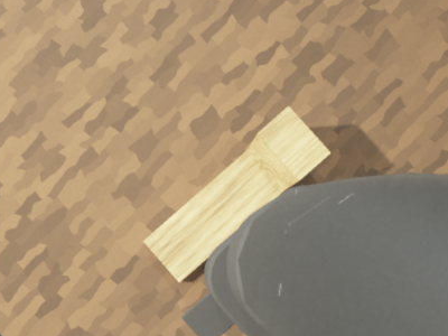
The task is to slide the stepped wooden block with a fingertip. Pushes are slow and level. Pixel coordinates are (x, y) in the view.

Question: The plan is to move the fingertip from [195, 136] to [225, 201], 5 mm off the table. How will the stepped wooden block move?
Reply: It slides, and turns counterclockwise by about 25° (seen from above).
